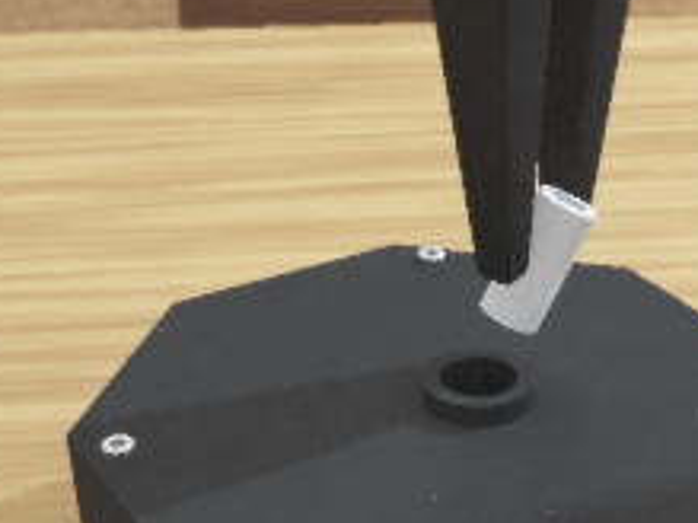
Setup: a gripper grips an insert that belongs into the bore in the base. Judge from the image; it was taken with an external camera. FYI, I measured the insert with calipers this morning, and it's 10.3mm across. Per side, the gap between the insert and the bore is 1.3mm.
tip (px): [508, 317]
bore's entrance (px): [478, 376]
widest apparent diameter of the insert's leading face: 63 px
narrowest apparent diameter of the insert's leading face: 18 px
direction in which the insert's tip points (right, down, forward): [-0.45, 0.81, 0.36]
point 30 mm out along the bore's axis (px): [478, 204]
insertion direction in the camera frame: [-0.02, 0.83, 0.56]
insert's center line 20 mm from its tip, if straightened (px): [509, 203]
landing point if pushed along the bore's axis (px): [507, 353]
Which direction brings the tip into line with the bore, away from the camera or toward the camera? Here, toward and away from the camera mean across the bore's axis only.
toward
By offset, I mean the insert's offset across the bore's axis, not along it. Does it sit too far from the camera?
Yes.
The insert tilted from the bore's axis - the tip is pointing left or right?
left
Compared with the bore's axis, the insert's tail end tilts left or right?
right
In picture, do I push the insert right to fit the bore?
No
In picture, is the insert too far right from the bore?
Yes
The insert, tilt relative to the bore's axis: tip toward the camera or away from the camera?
toward
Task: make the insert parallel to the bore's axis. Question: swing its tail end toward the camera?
yes
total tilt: 27 deg
